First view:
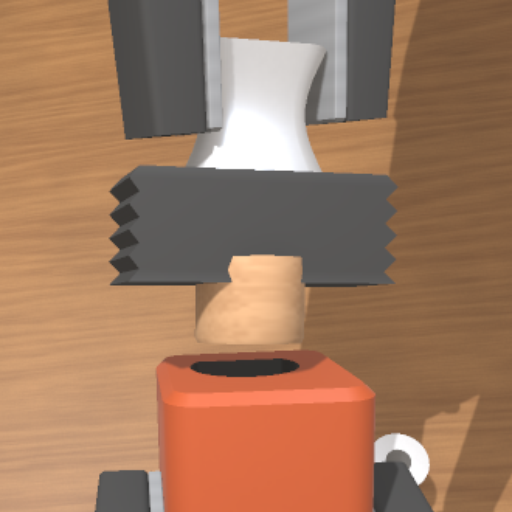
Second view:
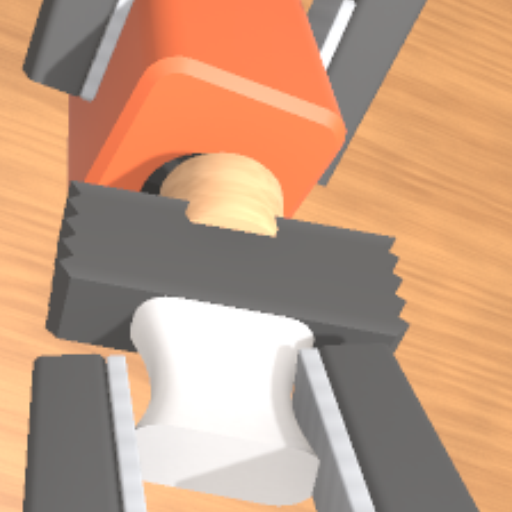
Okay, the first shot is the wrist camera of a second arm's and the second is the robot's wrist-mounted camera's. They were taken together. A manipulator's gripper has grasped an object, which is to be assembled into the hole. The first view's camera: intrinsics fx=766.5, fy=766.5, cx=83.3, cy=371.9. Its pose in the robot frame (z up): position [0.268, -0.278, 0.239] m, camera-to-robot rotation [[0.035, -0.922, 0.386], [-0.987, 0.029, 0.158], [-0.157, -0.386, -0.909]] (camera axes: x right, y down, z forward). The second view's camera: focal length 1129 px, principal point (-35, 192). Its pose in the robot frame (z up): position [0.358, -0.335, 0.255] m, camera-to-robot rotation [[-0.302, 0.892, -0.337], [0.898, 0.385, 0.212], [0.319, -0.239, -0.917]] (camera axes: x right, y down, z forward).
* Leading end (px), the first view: (248, 342)
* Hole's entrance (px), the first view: (244, 365)
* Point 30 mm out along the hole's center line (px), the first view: (241, 125)
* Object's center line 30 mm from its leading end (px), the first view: (252, 94)
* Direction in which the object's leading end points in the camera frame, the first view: [0.00, 1.00, 0.07]
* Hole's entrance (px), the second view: (199, 202)
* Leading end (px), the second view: (220, 196)
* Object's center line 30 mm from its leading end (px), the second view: (220, 421)
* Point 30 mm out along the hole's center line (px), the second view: (227, 398)
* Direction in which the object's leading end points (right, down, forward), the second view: [0.16, -0.67, 0.72]
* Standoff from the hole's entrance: 4 mm
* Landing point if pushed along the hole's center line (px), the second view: (216, 175)
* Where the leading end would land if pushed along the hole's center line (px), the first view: (249, 372)
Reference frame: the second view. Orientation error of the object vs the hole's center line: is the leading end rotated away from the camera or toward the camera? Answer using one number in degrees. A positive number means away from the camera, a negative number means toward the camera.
-5
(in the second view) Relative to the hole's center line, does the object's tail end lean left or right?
Left
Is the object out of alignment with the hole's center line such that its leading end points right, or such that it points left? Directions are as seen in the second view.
Right
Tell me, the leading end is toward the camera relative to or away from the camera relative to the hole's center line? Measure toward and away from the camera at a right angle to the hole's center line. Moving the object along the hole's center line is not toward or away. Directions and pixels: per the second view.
Toward
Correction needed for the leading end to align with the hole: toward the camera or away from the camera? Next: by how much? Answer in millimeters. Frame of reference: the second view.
Away, 3 mm
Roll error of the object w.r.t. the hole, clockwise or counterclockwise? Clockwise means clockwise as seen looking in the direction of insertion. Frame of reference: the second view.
Counterclockwise
